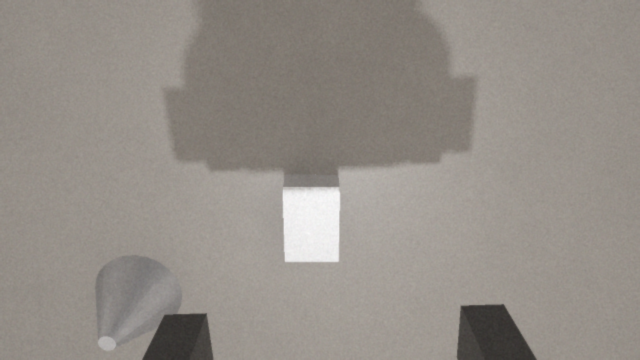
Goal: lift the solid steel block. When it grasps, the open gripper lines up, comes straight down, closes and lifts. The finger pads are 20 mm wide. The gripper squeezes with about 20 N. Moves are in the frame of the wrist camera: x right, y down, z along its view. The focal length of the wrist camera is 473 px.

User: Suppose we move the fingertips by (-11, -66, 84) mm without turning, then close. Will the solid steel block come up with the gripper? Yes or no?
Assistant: No

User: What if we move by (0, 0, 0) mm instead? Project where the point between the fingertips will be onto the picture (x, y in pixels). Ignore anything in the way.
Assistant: (334, 334)

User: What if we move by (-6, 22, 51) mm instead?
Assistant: (315, 345)

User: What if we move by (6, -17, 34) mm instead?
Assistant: (346, 263)

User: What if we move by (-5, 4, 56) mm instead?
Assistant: (317, 301)

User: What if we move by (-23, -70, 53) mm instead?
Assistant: (278, 133)

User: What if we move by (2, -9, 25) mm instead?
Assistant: (338, 288)
